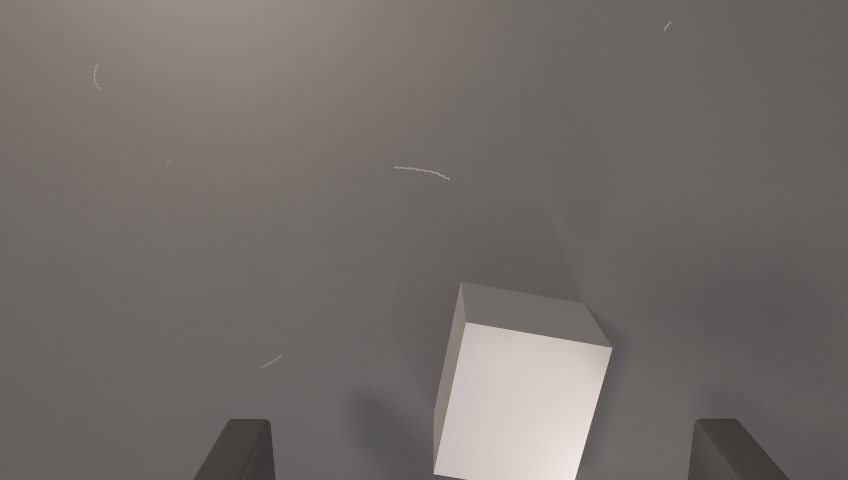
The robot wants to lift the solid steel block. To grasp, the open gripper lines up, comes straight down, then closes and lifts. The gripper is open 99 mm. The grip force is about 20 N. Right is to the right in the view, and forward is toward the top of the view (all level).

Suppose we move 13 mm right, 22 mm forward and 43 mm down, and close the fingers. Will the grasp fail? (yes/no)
no
